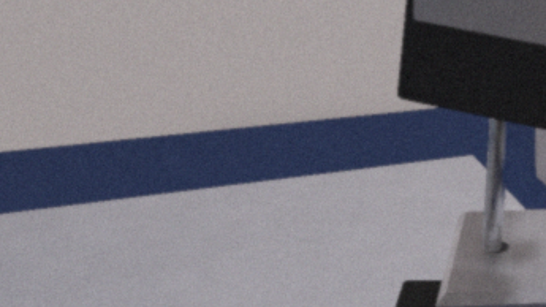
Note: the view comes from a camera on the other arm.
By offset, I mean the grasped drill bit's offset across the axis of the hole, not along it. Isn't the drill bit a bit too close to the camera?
Yes

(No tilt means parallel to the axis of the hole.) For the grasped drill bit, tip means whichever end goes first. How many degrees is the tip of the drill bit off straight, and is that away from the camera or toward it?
6.9°, away from the camera

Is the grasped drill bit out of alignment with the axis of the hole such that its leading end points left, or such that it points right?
left

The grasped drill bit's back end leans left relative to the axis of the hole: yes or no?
no

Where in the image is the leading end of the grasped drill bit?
(491, 248)

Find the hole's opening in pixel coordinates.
(497, 247)

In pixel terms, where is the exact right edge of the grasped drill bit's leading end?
(501, 248)

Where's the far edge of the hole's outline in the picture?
(497, 241)

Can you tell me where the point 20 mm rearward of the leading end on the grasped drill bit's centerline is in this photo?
(499, 134)

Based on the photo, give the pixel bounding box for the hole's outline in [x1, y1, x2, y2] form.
[486, 241, 509, 253]

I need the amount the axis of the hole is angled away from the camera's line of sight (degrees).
62.0 degrees

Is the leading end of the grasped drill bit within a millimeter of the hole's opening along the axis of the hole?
yes

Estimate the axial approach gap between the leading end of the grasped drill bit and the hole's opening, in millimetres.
0.4 mm

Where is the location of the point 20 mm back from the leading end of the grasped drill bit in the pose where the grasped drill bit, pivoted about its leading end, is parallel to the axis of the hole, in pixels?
(487, 128)

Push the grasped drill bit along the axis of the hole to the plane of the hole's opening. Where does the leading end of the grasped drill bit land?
(491, 250)

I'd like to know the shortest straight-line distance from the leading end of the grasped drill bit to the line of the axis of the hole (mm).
1.4 mm
